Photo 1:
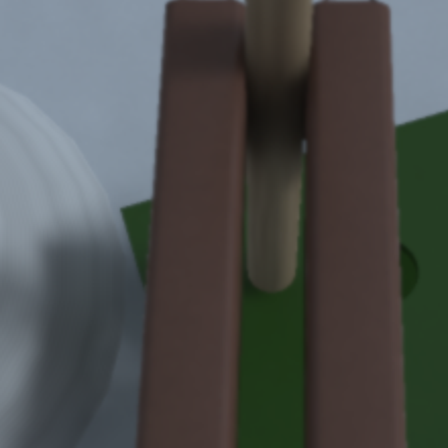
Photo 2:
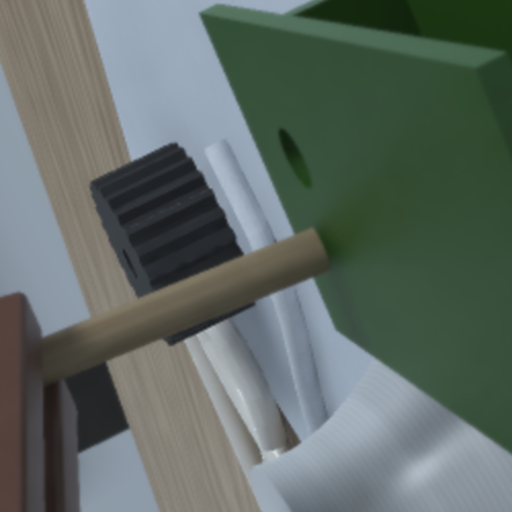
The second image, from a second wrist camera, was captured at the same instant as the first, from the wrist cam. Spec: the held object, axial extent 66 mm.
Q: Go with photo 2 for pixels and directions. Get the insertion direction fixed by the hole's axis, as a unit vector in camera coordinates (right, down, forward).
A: [0.90, -0.43, 0.04]
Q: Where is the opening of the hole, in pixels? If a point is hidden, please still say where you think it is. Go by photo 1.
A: (385, 271)
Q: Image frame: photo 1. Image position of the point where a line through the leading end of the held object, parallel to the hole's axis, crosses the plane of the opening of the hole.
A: (271, 270)
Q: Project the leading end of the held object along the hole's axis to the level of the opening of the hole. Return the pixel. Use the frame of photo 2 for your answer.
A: (324, 247)
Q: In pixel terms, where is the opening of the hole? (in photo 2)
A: (295, 158)
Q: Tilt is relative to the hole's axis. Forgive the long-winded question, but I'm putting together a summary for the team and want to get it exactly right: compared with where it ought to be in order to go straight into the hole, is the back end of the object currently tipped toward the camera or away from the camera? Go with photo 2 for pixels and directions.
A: Away
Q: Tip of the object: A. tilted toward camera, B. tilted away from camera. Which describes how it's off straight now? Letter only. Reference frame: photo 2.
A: A
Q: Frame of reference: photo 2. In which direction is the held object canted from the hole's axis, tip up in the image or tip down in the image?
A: Down
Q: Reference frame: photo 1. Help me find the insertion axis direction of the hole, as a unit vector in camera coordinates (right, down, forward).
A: [0.00, 0.31, 0.95]
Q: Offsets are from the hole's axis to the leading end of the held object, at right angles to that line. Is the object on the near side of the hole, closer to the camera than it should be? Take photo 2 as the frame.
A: No
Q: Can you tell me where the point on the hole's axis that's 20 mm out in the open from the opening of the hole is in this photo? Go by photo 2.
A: (105, 250)
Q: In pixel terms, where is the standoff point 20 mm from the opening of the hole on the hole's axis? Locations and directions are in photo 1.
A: (401, 212)
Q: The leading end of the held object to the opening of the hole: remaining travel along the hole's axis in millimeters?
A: 0.4 mm
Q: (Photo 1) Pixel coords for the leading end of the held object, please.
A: (271, 269)
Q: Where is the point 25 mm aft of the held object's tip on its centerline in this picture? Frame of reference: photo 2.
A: (83, 345)
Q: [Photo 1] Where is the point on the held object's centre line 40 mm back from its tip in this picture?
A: (276, 77)
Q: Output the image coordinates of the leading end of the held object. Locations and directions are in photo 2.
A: (321, 249)
